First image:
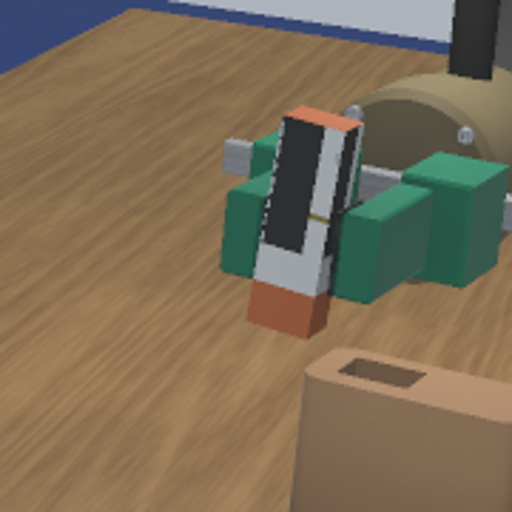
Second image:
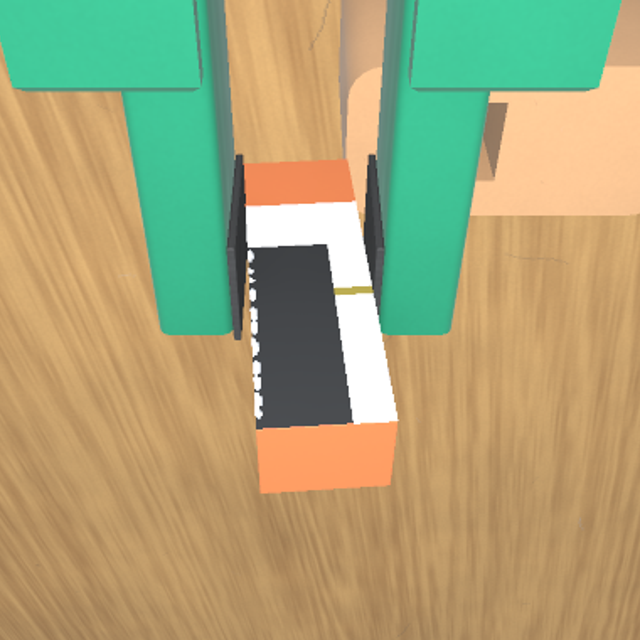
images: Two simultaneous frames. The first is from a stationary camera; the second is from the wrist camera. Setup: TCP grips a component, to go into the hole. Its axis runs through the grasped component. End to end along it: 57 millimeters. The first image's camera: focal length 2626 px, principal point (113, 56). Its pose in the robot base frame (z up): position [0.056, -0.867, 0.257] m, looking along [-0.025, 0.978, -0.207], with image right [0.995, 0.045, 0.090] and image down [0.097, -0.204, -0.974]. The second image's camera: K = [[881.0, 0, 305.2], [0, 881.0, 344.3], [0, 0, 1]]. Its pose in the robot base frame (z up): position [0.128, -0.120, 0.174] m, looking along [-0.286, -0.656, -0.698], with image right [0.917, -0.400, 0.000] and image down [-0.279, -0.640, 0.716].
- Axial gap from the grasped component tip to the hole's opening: 8.6 mm
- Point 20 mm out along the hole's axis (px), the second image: (458, 212)
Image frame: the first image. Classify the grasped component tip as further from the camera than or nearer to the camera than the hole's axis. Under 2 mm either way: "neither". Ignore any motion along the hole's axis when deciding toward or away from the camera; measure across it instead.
Further
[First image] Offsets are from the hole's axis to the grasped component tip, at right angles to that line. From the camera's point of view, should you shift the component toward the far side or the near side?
The near side
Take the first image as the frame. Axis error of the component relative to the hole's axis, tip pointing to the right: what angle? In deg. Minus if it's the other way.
-4
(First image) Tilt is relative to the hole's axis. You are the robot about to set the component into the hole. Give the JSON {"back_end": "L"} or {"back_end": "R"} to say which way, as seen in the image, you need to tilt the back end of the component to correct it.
{"back_end": "L"}
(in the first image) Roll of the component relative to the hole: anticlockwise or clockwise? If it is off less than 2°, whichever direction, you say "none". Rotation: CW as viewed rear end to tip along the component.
none
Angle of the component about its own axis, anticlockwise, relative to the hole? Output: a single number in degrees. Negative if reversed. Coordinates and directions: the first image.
0
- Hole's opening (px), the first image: (381, 372)
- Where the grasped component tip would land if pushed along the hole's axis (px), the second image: (296, 165)
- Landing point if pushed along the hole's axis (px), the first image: (282, 355)
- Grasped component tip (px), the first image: (285, 324)
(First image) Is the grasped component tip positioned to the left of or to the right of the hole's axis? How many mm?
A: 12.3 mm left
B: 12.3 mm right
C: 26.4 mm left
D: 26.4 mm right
C
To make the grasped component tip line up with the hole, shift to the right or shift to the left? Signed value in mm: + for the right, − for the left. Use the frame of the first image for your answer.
26.4
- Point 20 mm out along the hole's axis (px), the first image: (390, 299)
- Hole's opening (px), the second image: (445, 143)
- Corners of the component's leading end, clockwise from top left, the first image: (245, 321), (265, 308), (325, 327), (306, 340)
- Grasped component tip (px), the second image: (295, 194)
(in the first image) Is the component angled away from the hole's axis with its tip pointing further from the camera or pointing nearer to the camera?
Further
